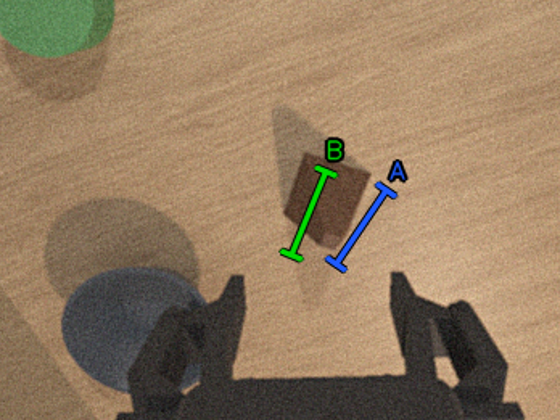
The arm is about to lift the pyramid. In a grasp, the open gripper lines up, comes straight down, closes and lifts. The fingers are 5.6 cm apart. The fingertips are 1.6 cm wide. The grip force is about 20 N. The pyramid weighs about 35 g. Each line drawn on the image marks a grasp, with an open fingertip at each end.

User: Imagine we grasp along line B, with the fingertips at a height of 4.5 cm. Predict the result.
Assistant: It's held firmly, and lifts cleanly.
